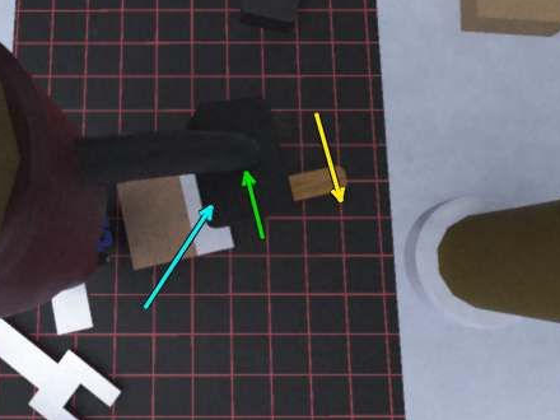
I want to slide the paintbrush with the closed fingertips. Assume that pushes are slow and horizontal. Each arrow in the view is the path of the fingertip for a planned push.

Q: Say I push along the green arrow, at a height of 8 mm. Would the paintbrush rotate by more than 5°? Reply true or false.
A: true

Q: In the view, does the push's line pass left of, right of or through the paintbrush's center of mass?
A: Right of it

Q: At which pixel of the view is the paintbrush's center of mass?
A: (210, 207)

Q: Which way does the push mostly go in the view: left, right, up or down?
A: up

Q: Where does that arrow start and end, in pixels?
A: From (262, 237) to (246, 173)
